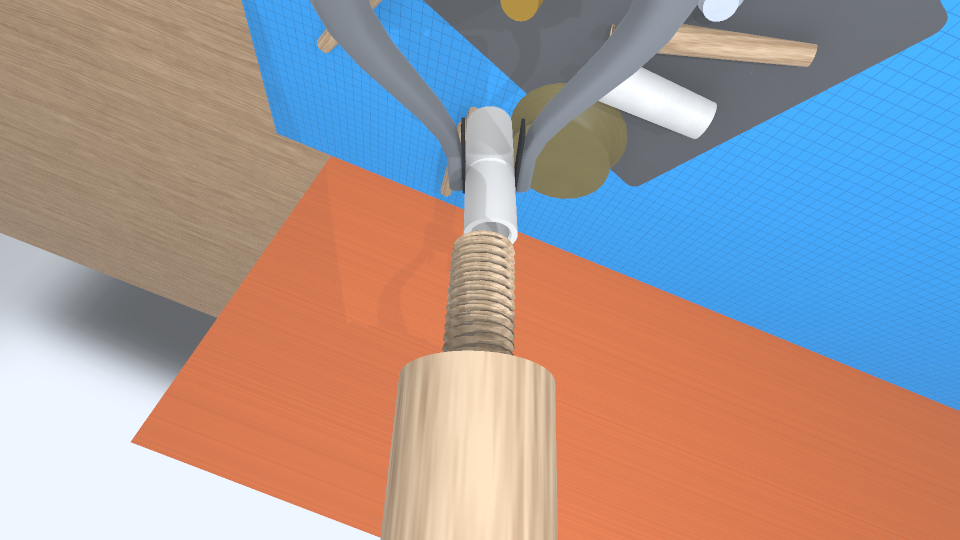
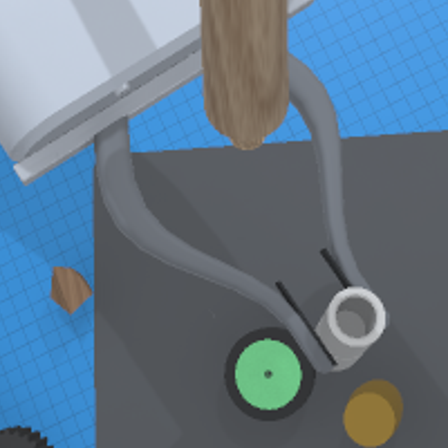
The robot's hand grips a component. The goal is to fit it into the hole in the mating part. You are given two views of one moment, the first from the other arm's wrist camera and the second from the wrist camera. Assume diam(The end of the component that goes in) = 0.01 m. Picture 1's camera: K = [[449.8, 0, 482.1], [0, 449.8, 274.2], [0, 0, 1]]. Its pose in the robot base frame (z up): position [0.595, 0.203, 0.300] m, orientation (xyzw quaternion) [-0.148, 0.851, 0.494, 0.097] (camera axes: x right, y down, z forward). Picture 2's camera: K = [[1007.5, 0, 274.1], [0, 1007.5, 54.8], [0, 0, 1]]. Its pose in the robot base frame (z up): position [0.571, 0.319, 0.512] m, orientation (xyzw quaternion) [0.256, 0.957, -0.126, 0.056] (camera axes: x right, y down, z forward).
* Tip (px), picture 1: [483, 248]
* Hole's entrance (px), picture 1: [490, 235]
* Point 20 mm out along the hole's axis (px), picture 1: [491, 292]
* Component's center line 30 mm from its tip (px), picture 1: [473, 447]
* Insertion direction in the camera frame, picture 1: [0.00, -0.84, 0.54]
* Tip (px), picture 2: [247, 133]
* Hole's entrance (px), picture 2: [356, 316]
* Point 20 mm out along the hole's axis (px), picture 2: [367, 302]
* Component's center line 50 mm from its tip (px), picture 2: [244, 51]
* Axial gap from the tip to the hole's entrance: 42 mm
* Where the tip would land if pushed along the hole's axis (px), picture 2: [241, 182]
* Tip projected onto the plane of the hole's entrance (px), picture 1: [483, 86]
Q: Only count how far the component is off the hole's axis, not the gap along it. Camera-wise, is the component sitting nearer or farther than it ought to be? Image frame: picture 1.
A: nearer
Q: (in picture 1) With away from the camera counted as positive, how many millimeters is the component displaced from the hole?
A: -50 mm
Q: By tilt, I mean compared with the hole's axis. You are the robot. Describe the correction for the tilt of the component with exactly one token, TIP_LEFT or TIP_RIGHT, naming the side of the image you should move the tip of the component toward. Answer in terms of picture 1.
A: TIP_LEFT
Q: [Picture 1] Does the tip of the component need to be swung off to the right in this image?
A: No.
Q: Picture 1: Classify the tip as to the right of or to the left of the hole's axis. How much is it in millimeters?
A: Left, 2 mm
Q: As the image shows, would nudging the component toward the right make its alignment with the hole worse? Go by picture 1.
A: No
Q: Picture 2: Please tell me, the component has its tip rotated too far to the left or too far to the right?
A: Too far to the right.
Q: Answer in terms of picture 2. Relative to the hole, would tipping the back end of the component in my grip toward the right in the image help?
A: Yes
